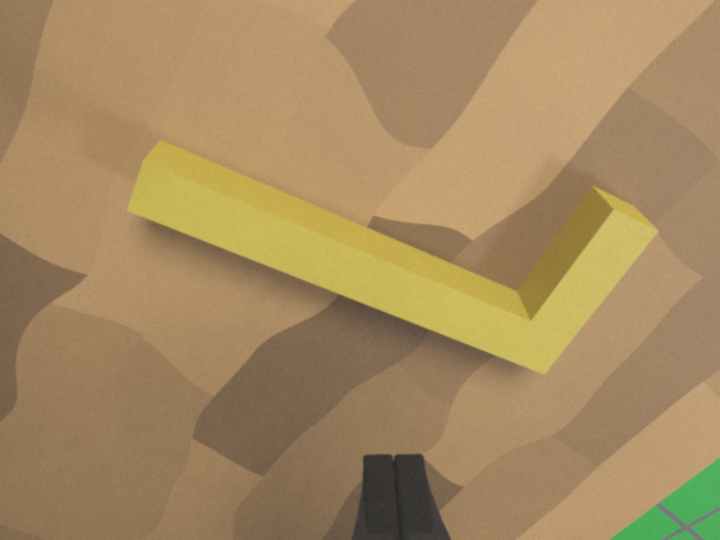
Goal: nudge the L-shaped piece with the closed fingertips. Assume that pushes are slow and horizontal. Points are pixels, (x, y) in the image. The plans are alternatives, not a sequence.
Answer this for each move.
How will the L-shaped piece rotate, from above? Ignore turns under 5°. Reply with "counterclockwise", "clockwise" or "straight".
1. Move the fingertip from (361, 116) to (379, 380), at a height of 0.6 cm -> counterclockwise
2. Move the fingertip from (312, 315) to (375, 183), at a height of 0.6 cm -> clockwise
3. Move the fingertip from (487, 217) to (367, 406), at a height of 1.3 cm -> clockwise
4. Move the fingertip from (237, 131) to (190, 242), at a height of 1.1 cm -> counterclockwise
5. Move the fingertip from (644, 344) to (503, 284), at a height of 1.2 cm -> straight
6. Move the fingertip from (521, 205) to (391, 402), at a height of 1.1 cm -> clockwise
